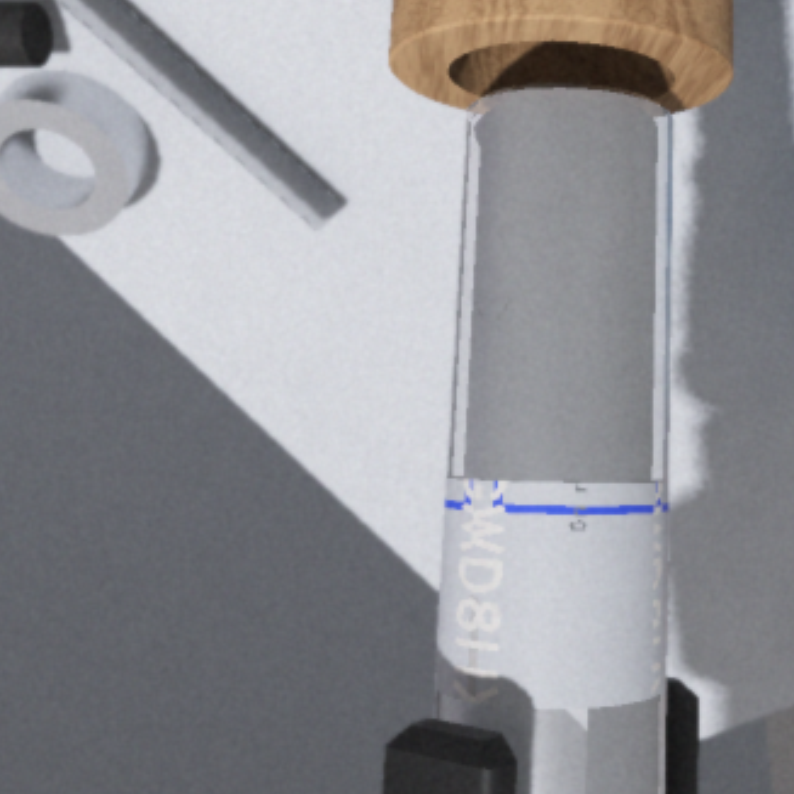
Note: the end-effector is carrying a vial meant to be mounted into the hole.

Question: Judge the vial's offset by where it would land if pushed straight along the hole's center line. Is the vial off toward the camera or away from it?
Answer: away

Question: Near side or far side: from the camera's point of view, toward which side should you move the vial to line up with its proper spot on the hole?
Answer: Near side

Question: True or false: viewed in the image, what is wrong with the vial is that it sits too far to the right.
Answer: True

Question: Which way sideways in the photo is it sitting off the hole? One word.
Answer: right
